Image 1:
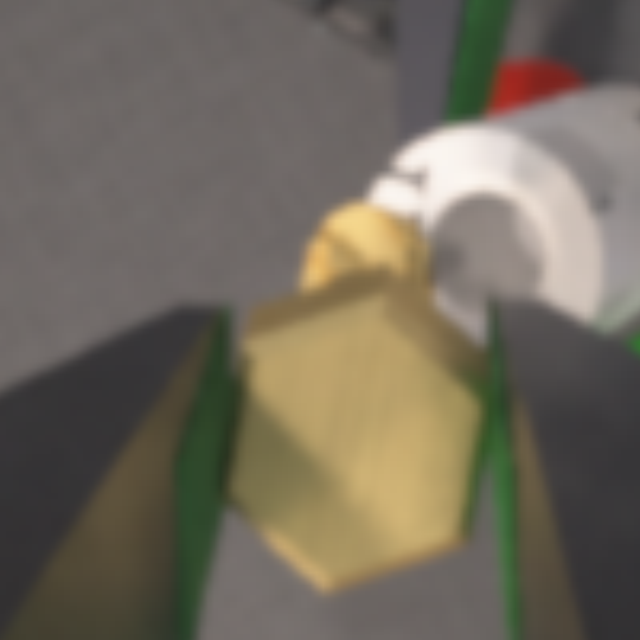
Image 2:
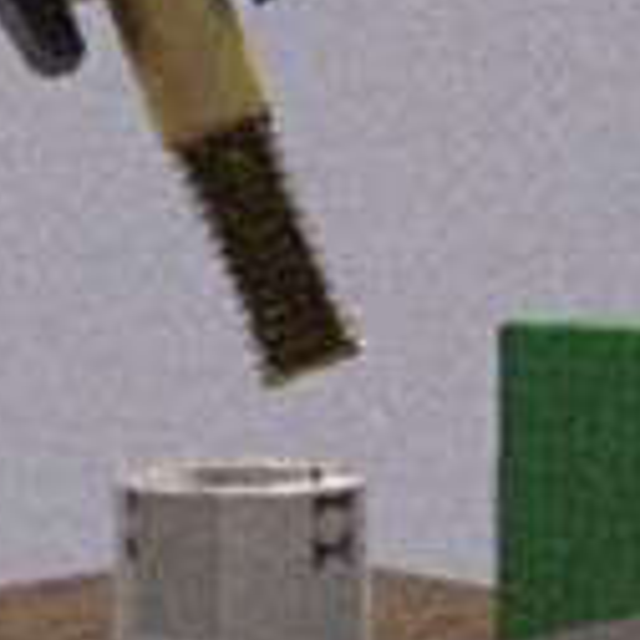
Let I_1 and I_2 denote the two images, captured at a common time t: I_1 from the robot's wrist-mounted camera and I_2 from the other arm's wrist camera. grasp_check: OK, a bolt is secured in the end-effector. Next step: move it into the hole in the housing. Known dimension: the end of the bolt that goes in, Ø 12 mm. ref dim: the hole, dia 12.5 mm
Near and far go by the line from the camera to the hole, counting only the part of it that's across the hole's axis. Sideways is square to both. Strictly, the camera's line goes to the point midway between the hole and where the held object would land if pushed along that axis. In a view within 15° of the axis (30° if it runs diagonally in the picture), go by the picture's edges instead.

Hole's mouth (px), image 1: [479, 257]
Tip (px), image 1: [370, 264]
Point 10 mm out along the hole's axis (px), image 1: [444, 273]
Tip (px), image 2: [314, 369]
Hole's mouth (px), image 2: [240, 476]
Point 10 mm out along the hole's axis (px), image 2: [239, 373]
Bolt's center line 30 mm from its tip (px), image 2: [201, 86]
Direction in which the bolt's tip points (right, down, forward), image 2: [0.37, 0.93, -0.02]
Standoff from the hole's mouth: 10.3 mm
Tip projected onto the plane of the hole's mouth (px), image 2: [315, 473]
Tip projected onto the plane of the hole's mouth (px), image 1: [408, 248]
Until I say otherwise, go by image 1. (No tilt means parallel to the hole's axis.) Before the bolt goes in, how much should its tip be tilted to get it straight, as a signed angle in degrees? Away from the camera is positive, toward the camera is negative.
-17°
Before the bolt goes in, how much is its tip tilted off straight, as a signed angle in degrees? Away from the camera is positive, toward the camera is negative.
+17°
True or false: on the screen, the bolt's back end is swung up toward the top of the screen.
False
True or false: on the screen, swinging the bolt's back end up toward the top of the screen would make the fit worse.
False
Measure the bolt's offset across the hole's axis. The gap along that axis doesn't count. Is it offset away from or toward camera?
Away
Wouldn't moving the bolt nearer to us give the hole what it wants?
Yes
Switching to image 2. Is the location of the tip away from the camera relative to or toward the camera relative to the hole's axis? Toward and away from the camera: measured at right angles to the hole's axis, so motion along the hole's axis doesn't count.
Away
